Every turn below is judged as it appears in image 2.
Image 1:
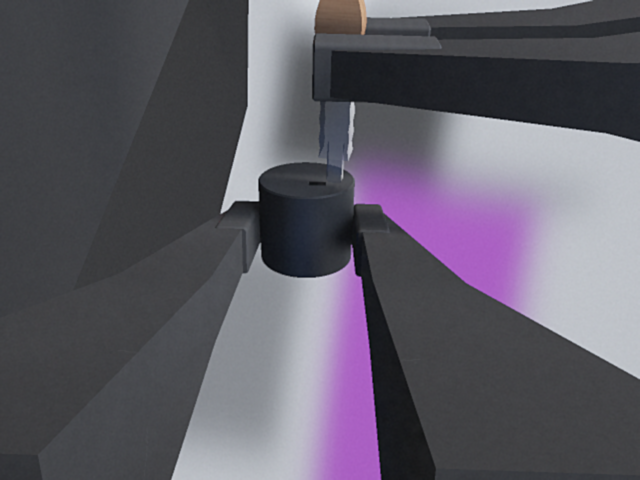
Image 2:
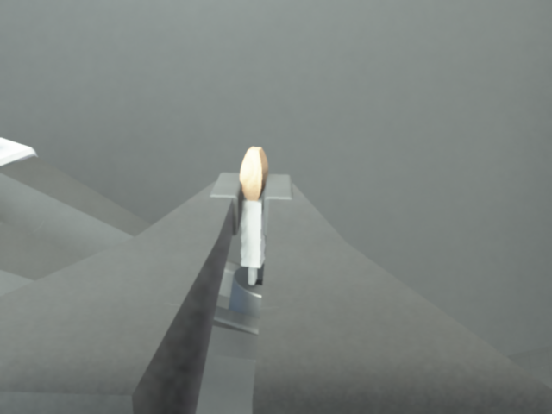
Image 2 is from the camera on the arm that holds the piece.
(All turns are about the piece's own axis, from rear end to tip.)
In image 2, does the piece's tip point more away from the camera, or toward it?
away
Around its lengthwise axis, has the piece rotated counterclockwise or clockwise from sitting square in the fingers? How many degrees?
10.4 degrees clockwise
